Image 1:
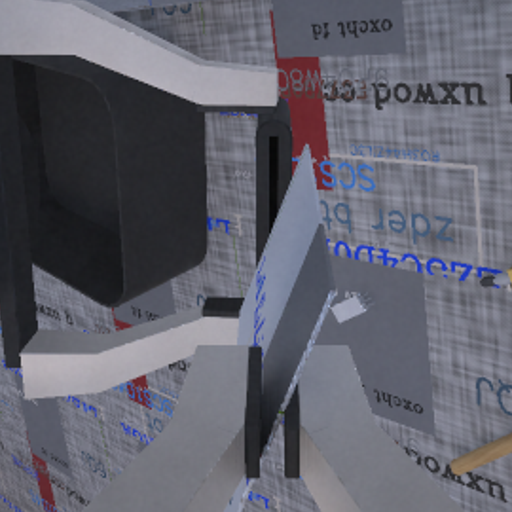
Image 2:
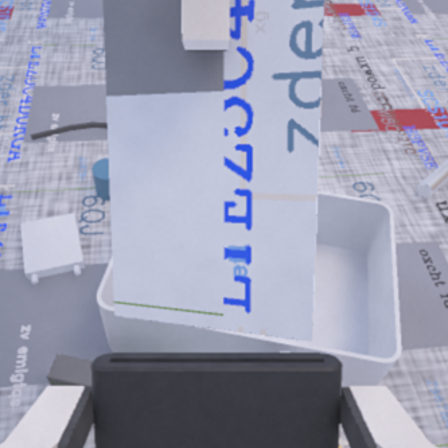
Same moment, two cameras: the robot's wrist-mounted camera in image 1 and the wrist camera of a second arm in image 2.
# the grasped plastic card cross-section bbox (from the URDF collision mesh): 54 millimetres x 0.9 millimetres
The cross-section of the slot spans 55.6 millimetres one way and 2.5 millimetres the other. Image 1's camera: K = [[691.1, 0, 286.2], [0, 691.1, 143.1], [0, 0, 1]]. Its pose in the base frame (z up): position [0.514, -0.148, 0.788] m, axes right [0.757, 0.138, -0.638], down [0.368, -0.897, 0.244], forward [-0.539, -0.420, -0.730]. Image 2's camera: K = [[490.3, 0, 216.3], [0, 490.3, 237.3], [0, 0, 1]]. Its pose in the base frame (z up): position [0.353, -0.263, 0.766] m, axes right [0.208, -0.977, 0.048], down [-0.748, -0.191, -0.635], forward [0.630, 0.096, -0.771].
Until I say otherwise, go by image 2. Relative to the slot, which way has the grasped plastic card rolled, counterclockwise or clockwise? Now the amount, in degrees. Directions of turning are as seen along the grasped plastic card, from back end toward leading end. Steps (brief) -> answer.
Across its leading end, its midline runs from (119, 316) to (306, 340)
Matched to the slot, that would run from (107, 327) to (306, 327)
So it's rolled about 20° clockwise
Final answer: Clockwise, 20°

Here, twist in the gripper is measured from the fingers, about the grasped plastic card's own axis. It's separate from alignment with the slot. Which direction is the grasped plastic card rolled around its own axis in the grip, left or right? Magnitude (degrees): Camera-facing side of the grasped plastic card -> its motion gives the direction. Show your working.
Across its leading end, its midline runs from (119, 316) to (306, 340)
Square in the fingers, that would run from (107, 327) to (306, 327)
So it's rolled about 20° left
Final answer: Left, 20°

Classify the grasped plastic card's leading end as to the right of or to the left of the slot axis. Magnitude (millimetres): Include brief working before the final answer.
Leading end at (206, 327), slot at (216, 360)
Gap along the axis ≈ 8.8 mm
Pushed straight in, it lands at (206, 360)
Its miss has a component of 9.8 px left
Scale that way ≈ 3.85 px/mm
Offset = 9.8 / 3.85 = 2.5 mm
Final answer: Left, 2.5 mm

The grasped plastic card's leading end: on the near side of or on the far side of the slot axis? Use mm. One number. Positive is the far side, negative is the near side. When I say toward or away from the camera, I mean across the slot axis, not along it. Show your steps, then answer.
Image 2: leading end at (206, 327), slot at (216, 360)
Image 1: leading end at (273, 230), slot at (273, 227)
Let g be the gap along the axis, d the offset away from image 2's camera, and s the offset to the right in image 2
s ≈ -2.6 mm
In image 2 it looks 8.1 mm out along the axis: 0.92 g + 0.4 d = 8.1
In image 1 it looks 0.0 mm across the axis (right is positive): 1.0 d + 0.01 s = 0.0
Solving: g = 8.8 mm, d = 0.0 mm
Final answer: 0.0
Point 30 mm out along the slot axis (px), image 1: (273, 271)
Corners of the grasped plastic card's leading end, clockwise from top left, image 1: (303, 148), (306, 149), (244, 307), (241, 306)
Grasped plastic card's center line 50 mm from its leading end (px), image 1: (273, 320)
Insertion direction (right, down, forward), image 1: [-0.02, -0.26, 0.96]
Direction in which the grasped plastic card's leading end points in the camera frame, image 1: [-0.02, -0.26, 0.96]
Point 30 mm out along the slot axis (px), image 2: (216, 246)
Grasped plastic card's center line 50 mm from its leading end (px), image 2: (206, 128)
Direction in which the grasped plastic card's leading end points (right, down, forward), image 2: [0.00, 0.99, 0.17]
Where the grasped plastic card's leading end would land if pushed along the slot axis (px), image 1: (273, 218)
